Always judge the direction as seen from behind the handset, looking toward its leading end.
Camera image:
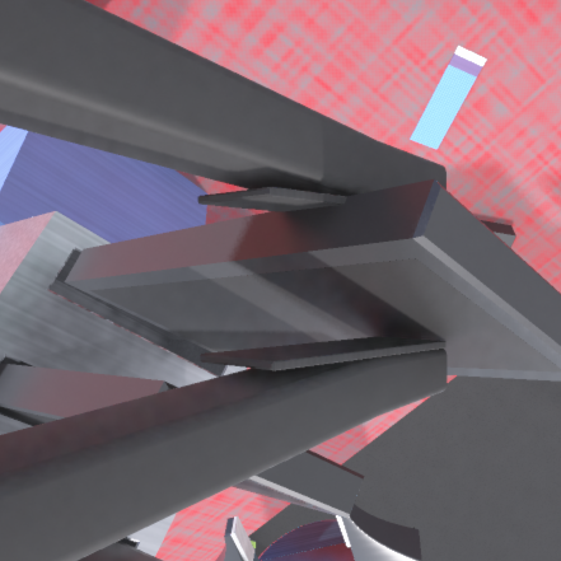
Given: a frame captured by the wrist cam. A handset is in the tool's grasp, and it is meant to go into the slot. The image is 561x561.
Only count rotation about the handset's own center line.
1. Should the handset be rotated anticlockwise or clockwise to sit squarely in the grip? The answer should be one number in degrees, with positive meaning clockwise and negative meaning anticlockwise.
-29
